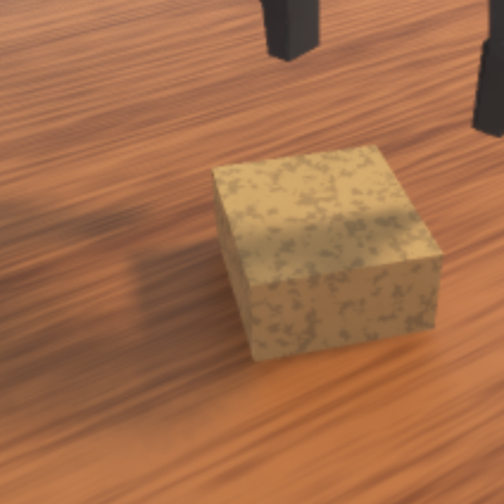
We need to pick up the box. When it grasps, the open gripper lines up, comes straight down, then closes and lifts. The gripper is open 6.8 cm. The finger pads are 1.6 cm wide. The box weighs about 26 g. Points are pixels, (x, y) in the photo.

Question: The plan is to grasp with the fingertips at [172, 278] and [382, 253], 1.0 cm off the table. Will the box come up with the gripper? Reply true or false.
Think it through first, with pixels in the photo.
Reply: Way in: a finger hits the box at [382, 192].
Answer: false
